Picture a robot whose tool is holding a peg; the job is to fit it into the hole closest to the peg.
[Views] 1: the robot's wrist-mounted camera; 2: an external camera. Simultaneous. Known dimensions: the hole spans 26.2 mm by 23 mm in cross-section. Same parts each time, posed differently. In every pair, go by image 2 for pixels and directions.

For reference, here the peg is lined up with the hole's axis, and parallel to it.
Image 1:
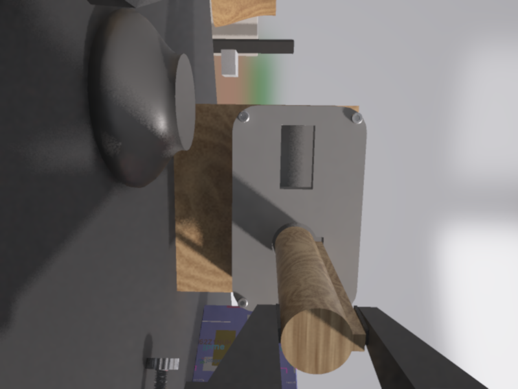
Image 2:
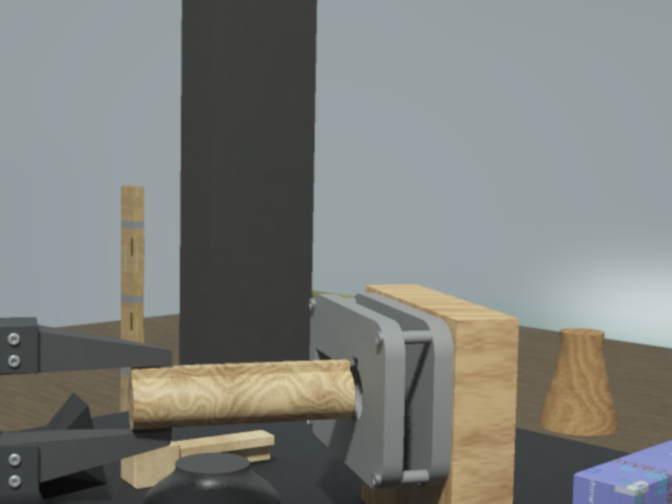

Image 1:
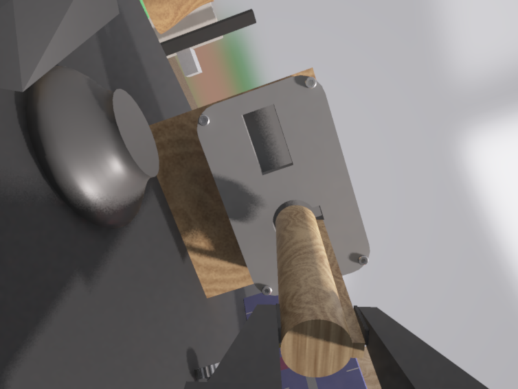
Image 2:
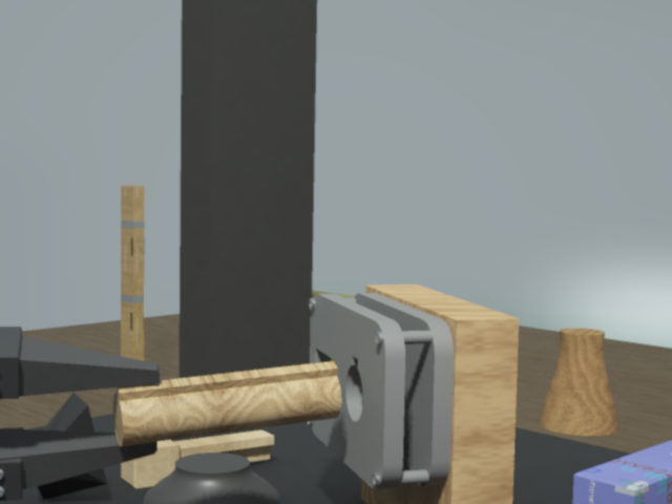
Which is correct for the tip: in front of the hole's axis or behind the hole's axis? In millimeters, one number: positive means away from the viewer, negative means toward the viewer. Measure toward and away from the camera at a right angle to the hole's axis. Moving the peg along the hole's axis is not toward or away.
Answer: 1.4
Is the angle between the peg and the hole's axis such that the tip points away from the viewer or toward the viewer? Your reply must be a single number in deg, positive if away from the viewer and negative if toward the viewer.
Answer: 4
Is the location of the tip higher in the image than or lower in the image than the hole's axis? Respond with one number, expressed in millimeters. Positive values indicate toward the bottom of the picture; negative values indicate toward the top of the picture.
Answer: -0.3
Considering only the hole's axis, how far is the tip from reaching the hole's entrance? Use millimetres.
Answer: 8.8 mm

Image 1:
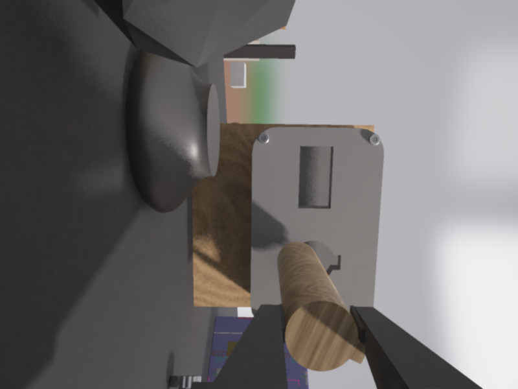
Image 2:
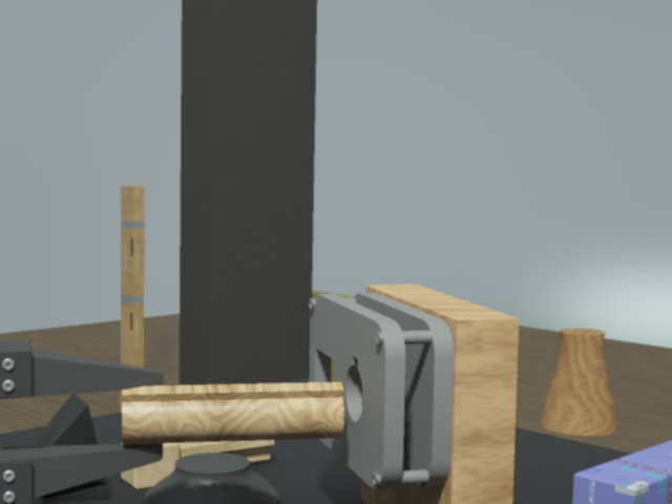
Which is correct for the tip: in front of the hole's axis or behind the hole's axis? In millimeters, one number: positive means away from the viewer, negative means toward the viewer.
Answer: 4.0
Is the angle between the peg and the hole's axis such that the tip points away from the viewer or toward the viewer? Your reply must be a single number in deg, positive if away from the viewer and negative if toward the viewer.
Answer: -6
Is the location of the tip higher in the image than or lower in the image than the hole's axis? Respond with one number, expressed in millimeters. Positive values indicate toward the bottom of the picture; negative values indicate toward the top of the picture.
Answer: 7.7
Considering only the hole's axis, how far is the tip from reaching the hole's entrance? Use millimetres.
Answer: 5.5 mm
